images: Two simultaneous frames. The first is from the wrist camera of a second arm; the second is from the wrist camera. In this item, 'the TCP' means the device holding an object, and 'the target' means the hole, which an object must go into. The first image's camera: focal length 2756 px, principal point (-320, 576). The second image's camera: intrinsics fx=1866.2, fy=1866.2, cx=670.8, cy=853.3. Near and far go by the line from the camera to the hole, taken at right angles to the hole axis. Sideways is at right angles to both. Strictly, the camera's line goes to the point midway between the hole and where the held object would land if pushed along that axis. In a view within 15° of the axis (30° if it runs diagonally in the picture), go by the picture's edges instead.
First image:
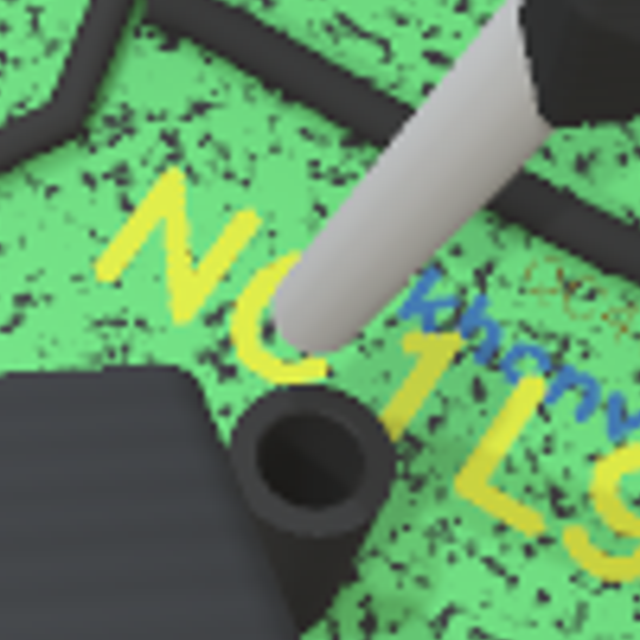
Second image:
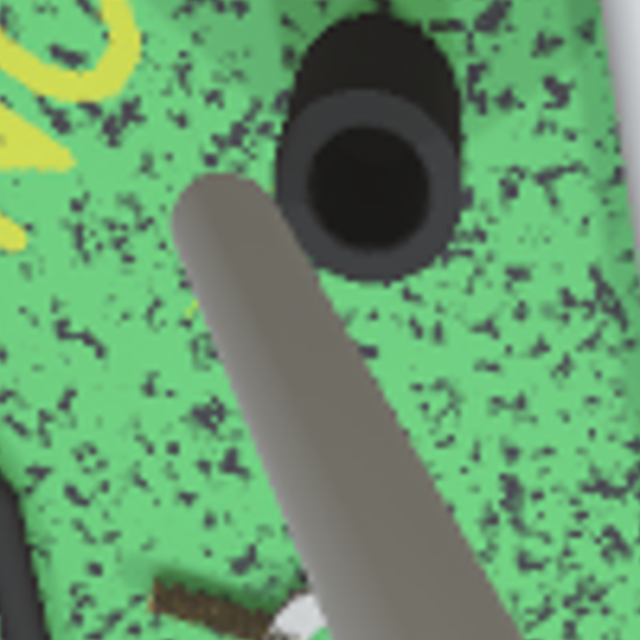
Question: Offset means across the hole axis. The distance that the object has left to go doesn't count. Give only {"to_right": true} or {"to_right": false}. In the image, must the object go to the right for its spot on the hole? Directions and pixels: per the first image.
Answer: {"to_right": true}
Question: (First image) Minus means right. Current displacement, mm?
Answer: 5 mm
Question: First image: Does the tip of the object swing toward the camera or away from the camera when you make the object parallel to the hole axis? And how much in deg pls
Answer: 12° toward
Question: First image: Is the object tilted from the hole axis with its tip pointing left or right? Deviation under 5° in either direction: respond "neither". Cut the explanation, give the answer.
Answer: left
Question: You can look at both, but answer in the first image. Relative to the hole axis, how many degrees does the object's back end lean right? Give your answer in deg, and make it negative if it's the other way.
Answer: 6
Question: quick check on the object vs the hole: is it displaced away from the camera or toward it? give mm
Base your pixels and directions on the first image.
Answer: away from the camera, 10 mm
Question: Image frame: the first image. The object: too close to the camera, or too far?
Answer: Too far
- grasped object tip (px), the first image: (317, 309)
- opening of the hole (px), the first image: (312, 458)
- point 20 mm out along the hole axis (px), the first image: (351, 370)
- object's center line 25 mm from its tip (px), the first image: (378, 240)
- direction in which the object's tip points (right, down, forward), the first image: [0.01, 0.16, 0.99]
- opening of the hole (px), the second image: (368, 189)
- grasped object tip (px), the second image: (226, 227)
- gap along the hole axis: 10 mm
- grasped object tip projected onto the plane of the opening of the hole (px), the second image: (237, 191)
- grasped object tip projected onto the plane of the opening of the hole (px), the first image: (298, 356)
